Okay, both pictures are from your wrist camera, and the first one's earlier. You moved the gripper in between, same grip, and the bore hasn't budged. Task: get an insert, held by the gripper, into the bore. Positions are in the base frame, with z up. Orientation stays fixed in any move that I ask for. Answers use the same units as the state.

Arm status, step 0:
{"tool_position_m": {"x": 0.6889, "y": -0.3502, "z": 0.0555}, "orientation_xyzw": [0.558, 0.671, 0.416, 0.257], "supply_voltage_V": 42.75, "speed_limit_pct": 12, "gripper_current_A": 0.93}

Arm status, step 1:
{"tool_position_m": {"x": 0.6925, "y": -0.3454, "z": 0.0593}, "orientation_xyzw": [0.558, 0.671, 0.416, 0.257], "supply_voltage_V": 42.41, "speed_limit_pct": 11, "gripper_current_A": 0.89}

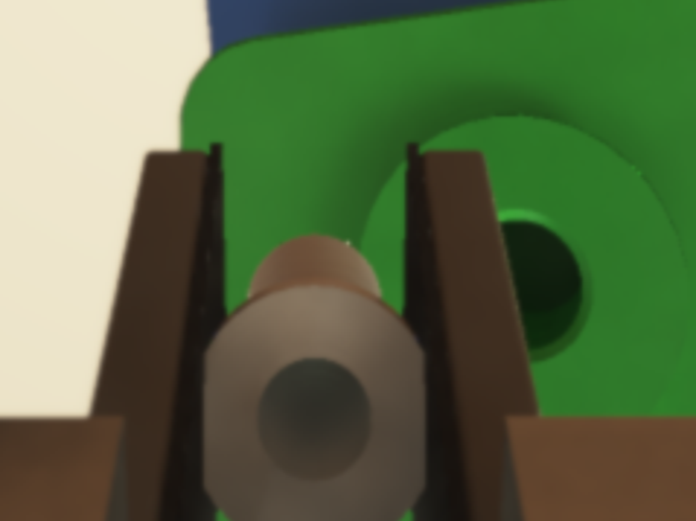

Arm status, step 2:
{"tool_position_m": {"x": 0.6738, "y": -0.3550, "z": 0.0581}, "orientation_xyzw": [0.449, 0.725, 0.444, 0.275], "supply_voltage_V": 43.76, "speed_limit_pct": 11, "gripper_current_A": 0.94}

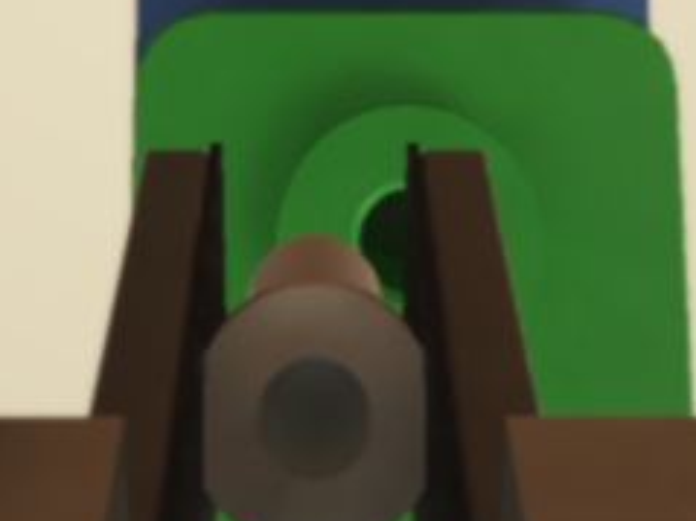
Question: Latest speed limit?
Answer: 11%
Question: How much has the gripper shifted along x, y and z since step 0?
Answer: {"x": -0.0151, "y": -0.0048, "z": 0.0026}
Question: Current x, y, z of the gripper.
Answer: {"x": 0.6738, "y": -0.3550, "z": 0.0581}
